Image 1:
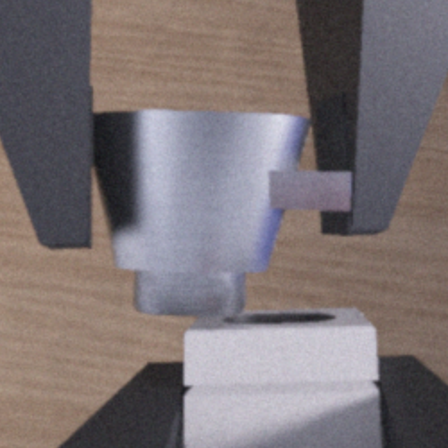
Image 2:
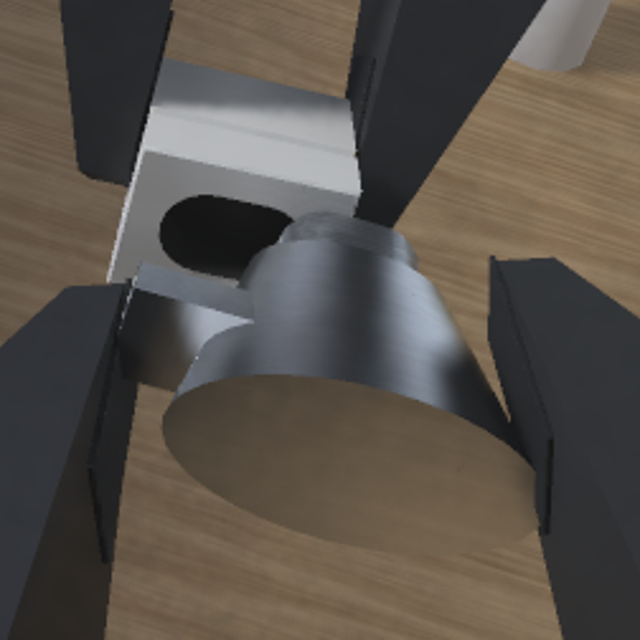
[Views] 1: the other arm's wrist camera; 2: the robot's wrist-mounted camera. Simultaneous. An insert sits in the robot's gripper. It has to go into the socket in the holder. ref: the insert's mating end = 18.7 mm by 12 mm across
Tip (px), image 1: [189, 309]
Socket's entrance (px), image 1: [279, 318]
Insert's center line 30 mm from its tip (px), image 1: [195, 127]
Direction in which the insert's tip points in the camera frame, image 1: [-0.02, 0.99, -0.12]
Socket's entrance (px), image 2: [231, 239]
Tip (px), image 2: [347, 255]
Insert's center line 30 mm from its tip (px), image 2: [356, 452]
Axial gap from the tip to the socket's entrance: 2 mm
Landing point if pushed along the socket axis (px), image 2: [346, 243]
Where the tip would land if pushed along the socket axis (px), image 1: [189, 323]
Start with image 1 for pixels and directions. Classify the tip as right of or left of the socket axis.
Left
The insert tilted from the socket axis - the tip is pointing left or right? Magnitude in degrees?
Left, 3 deg
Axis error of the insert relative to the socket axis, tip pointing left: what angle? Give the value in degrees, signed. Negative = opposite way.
3
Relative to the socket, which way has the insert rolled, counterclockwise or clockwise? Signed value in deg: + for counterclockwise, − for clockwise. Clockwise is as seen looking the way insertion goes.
-2
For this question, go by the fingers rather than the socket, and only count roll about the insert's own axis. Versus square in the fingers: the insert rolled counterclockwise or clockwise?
Clockwise
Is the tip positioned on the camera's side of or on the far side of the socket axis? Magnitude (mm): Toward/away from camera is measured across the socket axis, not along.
Camera's side, 2 mm
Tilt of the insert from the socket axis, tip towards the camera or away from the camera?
Away
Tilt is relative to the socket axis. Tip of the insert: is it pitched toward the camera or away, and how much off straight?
Away, 3°
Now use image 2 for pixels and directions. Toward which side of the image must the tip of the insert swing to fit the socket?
Left
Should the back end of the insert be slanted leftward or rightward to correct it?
It should be slanted rightward.
